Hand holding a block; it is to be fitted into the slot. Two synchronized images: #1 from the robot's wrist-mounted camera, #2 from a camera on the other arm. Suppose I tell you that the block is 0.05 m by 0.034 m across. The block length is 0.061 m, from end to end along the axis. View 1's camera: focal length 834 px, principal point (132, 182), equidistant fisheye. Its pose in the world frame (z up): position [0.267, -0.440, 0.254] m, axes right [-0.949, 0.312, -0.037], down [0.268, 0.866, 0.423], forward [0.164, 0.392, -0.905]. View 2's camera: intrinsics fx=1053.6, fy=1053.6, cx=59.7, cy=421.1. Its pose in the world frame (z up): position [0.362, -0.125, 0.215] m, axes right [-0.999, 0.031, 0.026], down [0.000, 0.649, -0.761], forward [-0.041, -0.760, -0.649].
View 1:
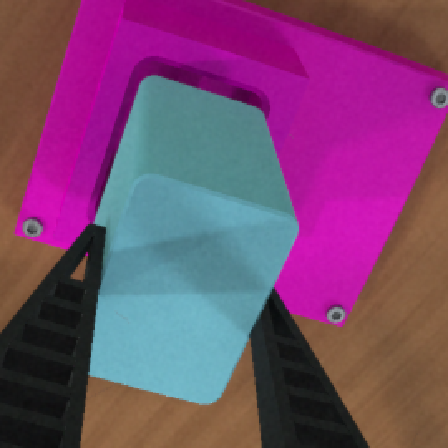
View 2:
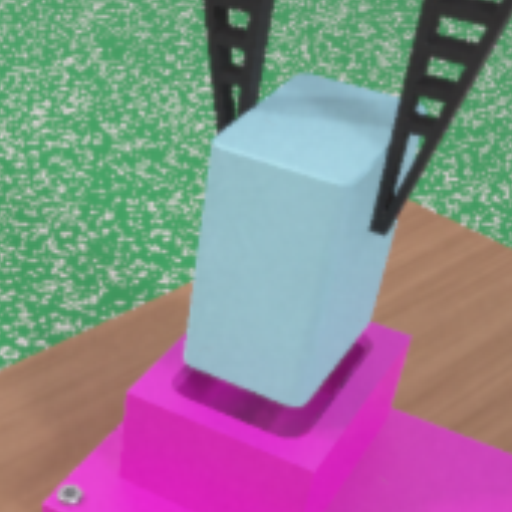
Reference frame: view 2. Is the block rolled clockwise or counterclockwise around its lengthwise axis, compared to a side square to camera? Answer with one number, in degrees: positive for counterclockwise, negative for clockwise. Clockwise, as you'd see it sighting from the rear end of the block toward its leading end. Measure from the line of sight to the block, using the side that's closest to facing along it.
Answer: -18

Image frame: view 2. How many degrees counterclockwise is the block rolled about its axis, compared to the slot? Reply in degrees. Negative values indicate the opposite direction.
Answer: 0

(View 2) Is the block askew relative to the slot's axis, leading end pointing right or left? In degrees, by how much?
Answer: 0°

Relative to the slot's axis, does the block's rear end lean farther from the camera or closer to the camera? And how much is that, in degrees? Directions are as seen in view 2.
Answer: 0°
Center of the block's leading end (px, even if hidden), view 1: (176, 174)
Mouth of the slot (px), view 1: (176, 162)
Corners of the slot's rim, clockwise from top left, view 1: (144, 59), (267, 98), (204, 255), (90, 222)
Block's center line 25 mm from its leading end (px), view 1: (177, 218)
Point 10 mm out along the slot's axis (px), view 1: (176, 177)
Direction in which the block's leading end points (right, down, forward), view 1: [0.03, -0.42, 0.90]
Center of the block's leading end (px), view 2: (279, 339)
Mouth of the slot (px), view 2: (274, 363)
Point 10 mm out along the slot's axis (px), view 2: (280, 332)
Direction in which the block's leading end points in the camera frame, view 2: [-0.03, 0.76, 0.65]
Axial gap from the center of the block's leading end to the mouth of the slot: 8 mm
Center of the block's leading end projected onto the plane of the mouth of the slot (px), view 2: (274, 363)
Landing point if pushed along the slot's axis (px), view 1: (176, 162)
